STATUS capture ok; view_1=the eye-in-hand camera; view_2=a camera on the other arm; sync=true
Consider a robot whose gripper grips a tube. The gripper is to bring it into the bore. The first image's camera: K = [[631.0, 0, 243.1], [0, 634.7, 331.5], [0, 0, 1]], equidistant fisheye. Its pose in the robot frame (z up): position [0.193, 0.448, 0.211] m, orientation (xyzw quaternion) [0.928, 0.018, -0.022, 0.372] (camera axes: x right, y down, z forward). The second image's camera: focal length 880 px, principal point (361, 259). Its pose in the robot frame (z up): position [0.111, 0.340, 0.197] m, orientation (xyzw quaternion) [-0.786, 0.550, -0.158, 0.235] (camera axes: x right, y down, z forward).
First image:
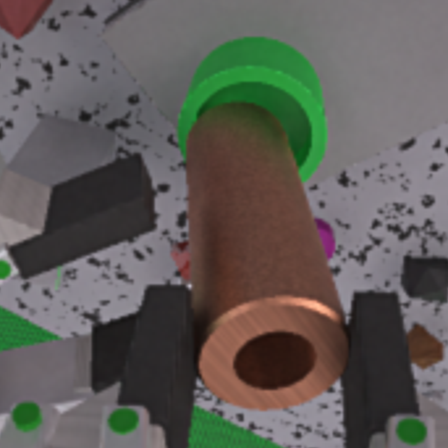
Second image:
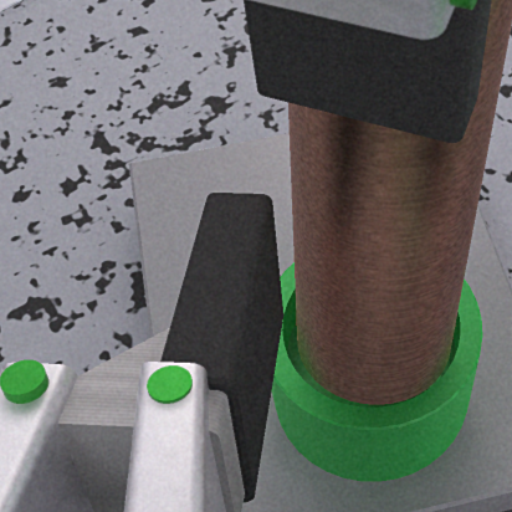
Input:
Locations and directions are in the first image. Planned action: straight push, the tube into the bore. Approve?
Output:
No. Tilt the tube's back end 8° left, pivoting on its tip. Shift the tube 4 mm right and 2 mm toward the camera. Then slide it straight in.
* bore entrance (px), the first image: (251, 137)
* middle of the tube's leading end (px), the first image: (236, 148)
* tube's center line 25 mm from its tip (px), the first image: (244, 193)
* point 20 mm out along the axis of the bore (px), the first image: (248, 171)
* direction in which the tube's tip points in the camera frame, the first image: [-0.09, -0.68, 0.72]
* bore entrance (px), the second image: (371, 324)
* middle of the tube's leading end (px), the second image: (374, 338)
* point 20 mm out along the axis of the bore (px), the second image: (371, 269)
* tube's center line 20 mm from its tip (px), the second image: (379, 269)
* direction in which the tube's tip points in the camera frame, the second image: [-0.03, 0.66, 0.75]
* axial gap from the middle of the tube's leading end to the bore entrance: 3 mm
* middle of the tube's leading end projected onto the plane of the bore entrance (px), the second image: (374, 346)
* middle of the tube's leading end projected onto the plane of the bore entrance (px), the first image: (237, 143)
